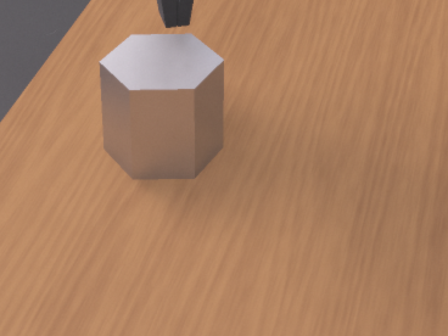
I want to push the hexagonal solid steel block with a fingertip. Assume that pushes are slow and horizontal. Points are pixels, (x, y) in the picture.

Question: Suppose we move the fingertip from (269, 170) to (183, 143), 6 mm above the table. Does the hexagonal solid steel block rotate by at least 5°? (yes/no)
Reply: no
